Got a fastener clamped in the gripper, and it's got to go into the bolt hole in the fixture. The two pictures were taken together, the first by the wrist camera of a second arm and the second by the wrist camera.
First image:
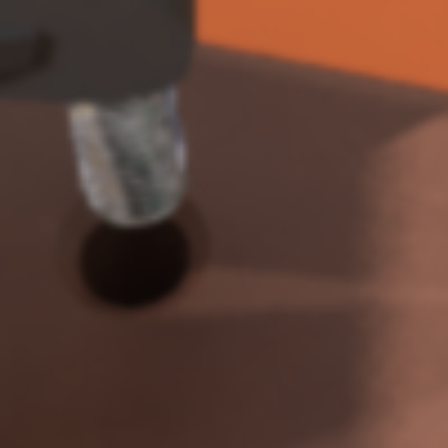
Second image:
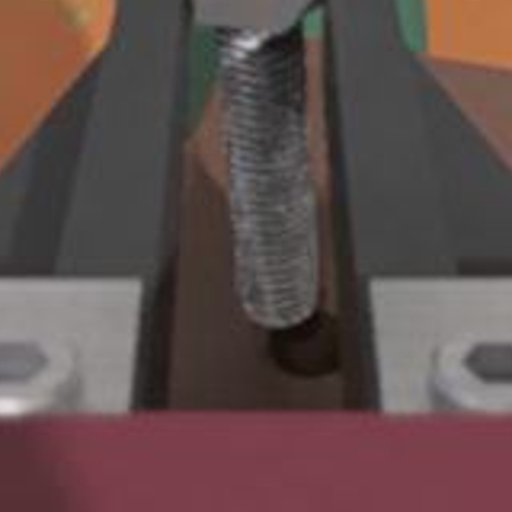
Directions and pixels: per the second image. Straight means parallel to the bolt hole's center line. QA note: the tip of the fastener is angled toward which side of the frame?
Right
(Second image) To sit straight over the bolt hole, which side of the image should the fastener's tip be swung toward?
Left
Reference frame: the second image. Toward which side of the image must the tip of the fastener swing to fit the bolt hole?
Left
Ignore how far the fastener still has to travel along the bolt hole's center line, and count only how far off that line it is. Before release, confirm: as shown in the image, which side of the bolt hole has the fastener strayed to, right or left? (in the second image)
Left
